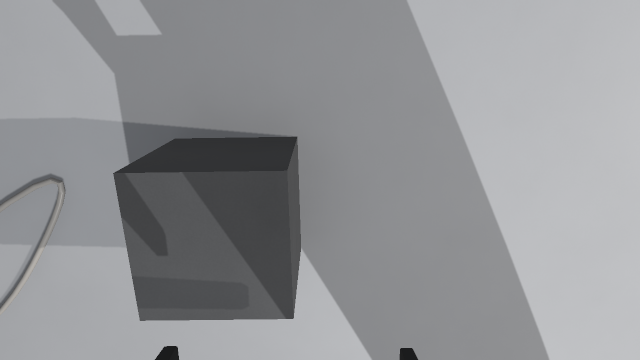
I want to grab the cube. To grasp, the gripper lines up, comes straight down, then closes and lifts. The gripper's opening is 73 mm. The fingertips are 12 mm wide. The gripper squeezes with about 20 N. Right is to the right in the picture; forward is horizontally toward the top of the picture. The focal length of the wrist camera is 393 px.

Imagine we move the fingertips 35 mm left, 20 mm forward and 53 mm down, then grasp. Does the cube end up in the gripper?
Yes.
